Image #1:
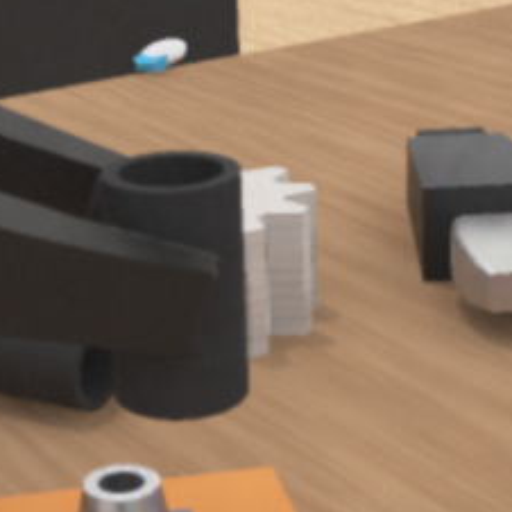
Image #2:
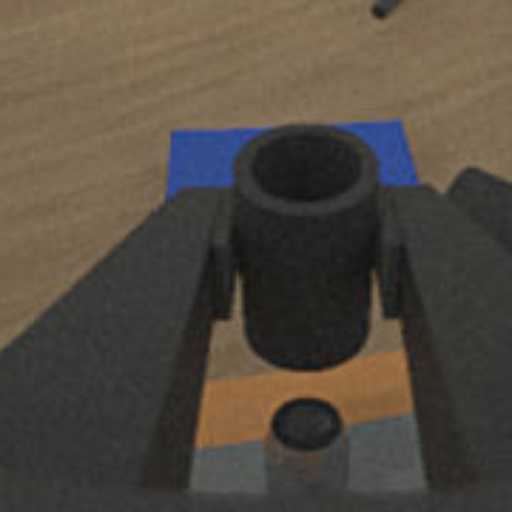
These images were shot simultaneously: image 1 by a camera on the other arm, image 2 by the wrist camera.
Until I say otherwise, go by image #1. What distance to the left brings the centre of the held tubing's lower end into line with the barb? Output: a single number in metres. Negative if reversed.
+0.0076

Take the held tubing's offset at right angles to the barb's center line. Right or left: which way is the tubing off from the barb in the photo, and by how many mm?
Right, 7.6 mm
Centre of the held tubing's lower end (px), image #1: (181, 392)
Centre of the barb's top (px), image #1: (121, 482)
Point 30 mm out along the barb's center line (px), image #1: (107, 242)
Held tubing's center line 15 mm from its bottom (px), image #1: (175, 271)
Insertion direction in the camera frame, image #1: [0.05, 0.96, 0.29]
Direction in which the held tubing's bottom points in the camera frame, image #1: [0.05, 0.96, 0.29]
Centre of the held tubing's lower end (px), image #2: (306, 326)
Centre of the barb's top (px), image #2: (306, 423)
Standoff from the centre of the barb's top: 0.0113 m
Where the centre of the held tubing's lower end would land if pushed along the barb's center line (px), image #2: (307, 378)
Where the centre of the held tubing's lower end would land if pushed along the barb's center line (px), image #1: (185, 481)
